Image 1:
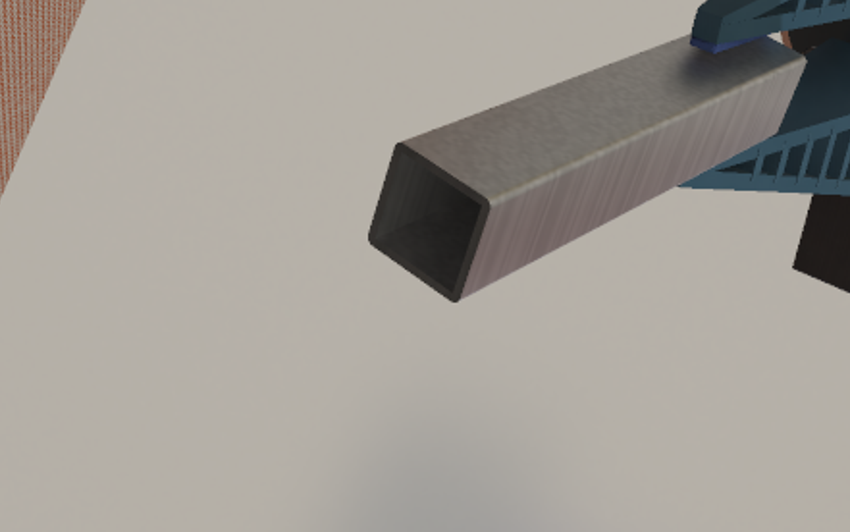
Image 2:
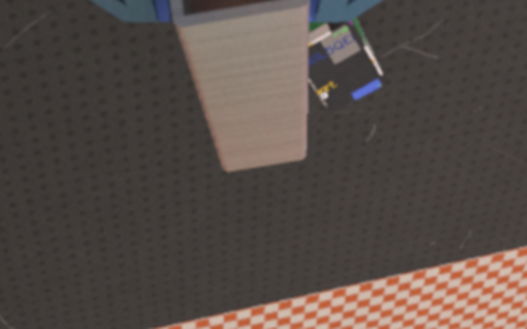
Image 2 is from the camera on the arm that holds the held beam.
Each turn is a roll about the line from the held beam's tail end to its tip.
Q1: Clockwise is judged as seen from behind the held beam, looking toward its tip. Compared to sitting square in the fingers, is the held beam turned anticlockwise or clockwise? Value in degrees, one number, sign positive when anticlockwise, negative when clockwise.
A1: 9
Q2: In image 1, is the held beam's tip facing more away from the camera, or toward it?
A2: Toward
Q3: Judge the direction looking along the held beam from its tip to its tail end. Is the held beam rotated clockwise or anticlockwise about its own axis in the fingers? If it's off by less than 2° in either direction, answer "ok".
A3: Clockwise
